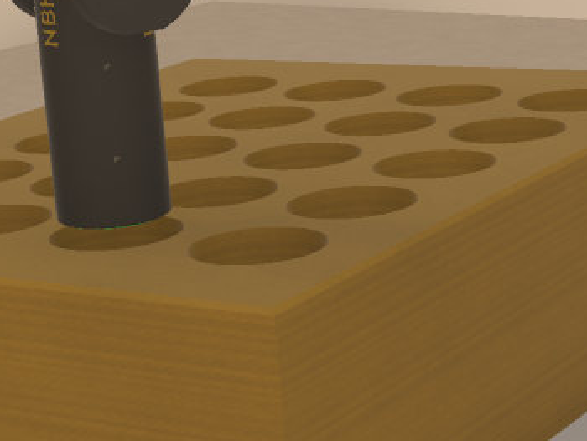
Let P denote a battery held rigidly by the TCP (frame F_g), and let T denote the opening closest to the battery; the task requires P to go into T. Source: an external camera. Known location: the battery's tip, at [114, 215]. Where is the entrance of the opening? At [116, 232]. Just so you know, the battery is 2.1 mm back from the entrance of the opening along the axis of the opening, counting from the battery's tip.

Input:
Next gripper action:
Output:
It's lined up and straight, so push it straight in.
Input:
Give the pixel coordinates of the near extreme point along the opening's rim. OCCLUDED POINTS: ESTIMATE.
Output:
[118, 249]
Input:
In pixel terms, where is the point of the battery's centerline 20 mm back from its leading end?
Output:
[98, 57]
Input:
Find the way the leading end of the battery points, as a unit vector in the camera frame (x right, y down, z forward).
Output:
[0.08, 0.98, 0.18]
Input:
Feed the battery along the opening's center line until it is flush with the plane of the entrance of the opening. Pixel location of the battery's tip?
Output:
[116, 232]
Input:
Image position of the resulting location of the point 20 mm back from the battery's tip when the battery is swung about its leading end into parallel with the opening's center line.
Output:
[98, 57]
